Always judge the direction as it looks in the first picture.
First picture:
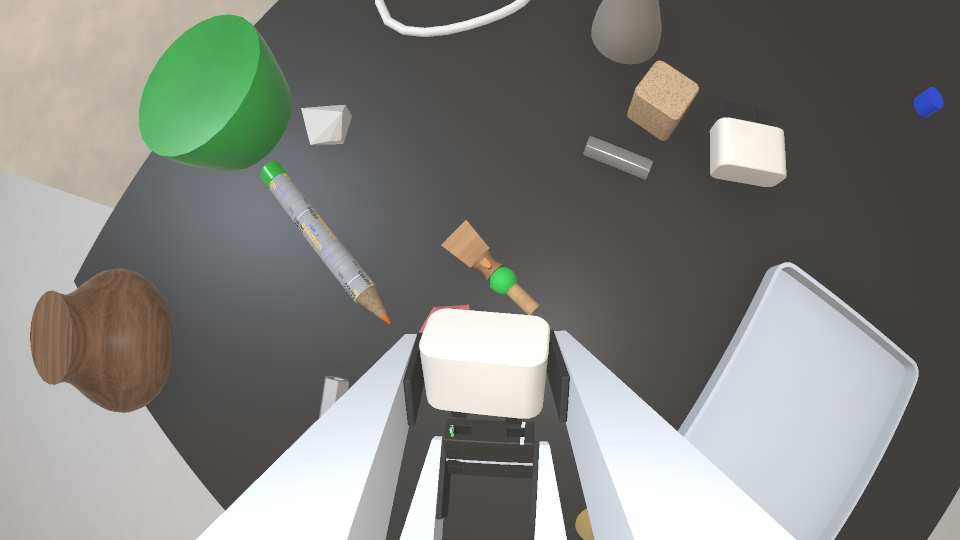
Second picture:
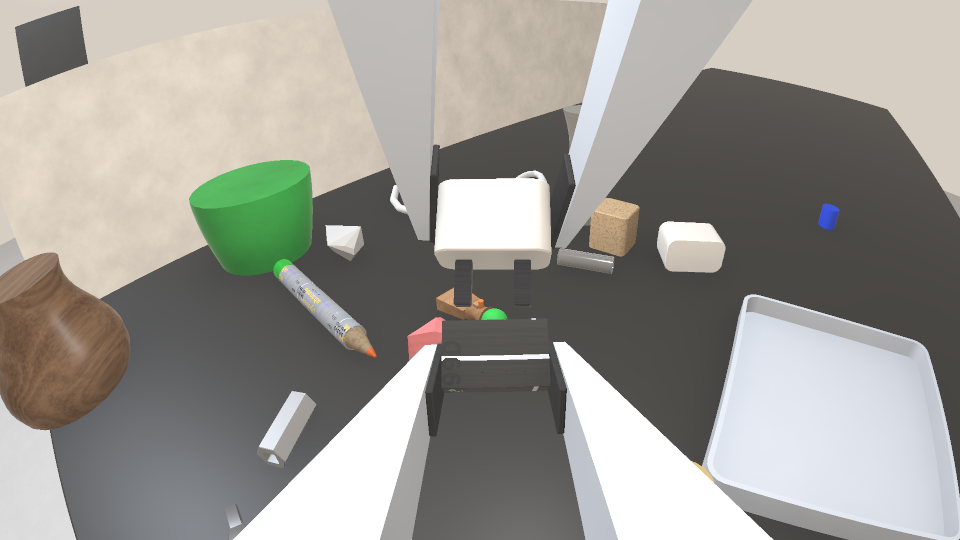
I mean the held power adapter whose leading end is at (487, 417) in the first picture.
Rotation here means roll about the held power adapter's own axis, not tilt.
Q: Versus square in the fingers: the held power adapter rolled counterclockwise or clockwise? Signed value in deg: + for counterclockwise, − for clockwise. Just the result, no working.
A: -9
